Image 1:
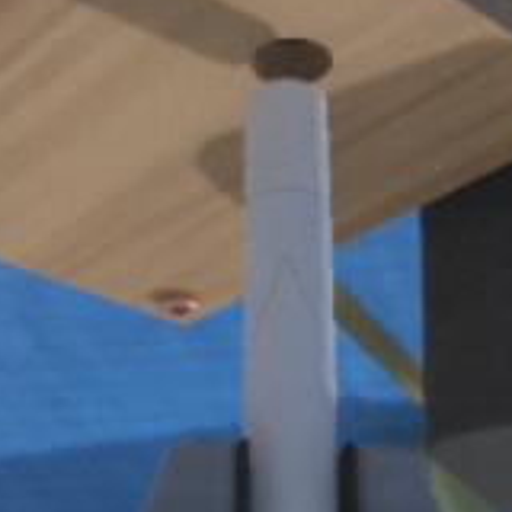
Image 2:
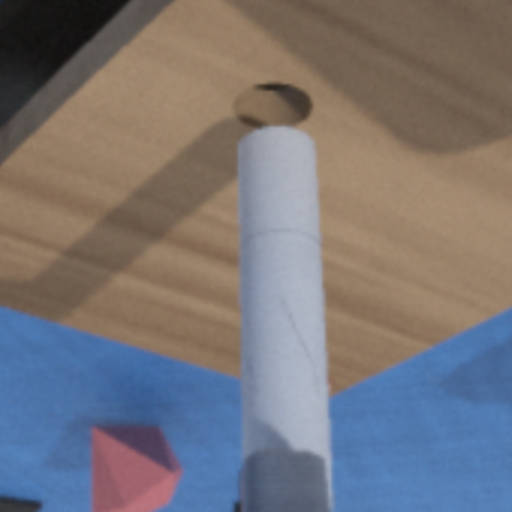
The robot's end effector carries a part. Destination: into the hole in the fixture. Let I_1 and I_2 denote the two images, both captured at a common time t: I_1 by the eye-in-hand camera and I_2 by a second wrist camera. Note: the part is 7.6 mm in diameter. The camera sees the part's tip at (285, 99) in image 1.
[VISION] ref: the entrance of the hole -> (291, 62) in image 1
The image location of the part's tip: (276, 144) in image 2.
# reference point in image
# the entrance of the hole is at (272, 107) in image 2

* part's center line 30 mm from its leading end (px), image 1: (289, 403)
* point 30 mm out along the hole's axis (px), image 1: (301, 357)
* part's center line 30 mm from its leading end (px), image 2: (286, 435)
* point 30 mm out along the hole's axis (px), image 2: (282, 387)
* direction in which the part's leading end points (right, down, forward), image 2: [0.00, -0.91, 0.41]
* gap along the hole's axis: 4 mm
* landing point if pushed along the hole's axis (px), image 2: (274, 111)
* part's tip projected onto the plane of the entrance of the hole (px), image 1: (283, 63)

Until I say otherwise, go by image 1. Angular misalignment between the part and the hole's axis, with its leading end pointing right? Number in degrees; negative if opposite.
1

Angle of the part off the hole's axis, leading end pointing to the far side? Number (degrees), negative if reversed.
0
